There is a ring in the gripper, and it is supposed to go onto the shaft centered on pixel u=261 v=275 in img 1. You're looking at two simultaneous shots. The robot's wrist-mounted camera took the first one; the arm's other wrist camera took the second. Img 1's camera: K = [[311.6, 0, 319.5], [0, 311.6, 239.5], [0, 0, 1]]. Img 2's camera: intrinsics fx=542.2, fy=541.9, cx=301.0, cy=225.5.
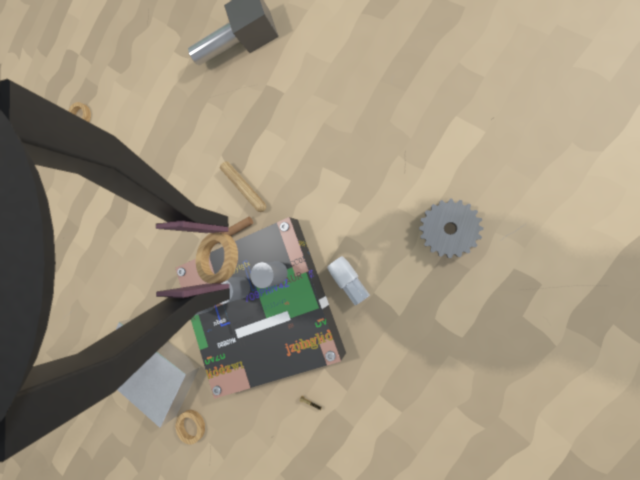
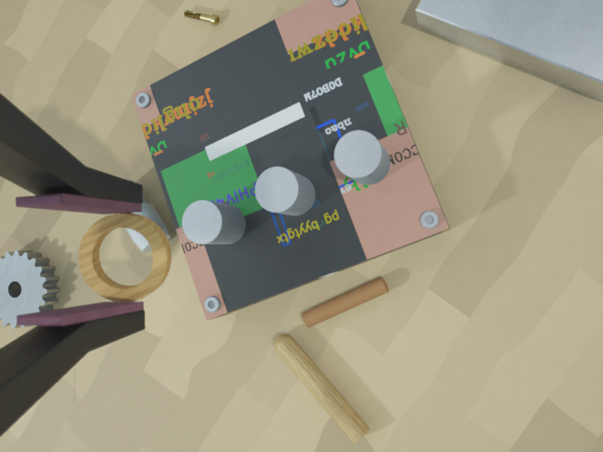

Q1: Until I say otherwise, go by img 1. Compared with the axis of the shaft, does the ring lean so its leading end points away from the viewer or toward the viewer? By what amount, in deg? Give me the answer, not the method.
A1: Toward, 14.1 deg

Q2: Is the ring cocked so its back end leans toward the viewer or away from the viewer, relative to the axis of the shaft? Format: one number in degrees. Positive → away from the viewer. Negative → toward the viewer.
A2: 14.1

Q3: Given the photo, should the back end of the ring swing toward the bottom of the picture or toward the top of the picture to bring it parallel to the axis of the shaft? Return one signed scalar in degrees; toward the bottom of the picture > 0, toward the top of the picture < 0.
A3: 8.0

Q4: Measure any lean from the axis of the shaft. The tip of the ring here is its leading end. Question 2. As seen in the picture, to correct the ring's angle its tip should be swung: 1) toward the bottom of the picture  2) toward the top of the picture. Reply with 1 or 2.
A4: 2

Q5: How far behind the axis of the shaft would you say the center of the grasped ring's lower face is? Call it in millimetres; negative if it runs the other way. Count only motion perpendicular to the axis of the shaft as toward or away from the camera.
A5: -1.3

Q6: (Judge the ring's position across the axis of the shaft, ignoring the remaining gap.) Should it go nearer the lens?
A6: No
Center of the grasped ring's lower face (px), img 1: (220, 258)
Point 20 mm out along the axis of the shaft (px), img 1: (246, 277)
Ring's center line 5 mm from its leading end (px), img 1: (212, 257)
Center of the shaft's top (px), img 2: (201, 222)
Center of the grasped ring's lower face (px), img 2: (128, 256)
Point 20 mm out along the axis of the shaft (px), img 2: (174, 219)
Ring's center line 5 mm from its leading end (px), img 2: (122, 258)
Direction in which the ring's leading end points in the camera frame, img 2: [0.03, -0.08, 1.00]
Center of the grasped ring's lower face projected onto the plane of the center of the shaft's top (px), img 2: (201, 253)
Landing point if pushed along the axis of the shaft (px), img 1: (262, 256)
